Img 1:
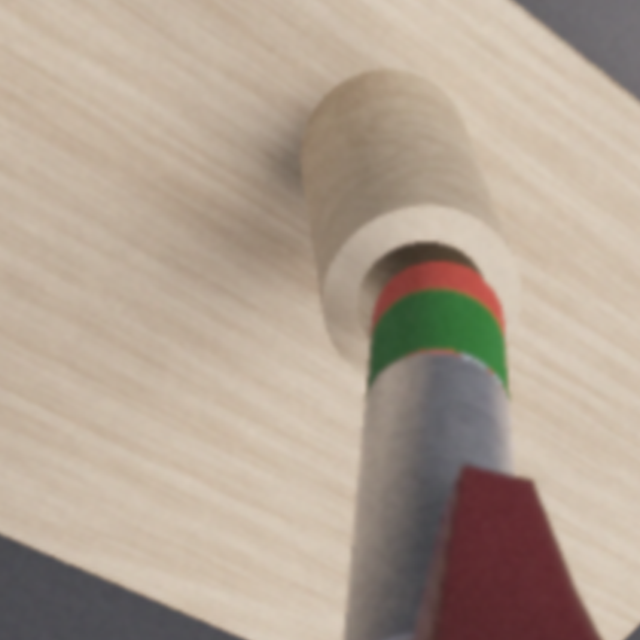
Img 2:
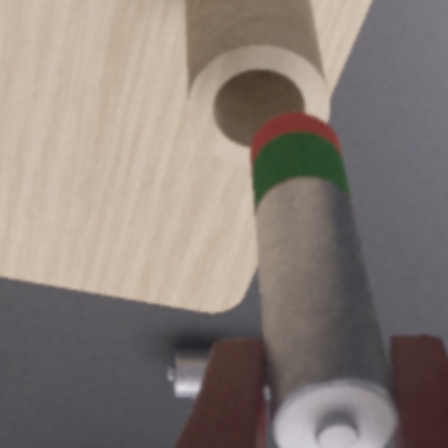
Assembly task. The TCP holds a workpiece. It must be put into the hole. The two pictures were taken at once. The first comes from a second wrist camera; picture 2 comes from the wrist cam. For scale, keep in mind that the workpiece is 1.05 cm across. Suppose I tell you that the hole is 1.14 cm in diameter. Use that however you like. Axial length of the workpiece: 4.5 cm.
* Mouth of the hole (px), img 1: (422, 303)
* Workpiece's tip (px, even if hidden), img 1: (438, 322)
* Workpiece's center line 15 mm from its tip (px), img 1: (437, 425)
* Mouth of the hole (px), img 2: (259, 110)
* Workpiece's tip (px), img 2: (295, 153)
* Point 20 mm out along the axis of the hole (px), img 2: (271, 220)
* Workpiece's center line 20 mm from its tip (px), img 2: (310, 254)
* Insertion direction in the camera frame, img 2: [-0.11, -0.80, 0.59]
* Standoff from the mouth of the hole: 9.9 mm
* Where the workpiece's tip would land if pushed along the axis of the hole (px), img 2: (287, 102)
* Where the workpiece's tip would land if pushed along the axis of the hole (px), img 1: (422, 263)
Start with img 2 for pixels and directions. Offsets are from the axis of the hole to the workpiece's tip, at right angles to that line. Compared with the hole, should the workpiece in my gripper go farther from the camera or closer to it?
It should go farther from the camera.
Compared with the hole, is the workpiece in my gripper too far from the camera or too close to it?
It's too close to the camera.
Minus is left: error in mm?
3.6 mm
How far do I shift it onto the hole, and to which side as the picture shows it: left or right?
3.6 mm to the left
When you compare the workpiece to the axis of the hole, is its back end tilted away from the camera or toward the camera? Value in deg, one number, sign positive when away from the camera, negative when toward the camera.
-8.2
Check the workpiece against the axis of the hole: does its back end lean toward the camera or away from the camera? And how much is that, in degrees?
Toward, 8.2°
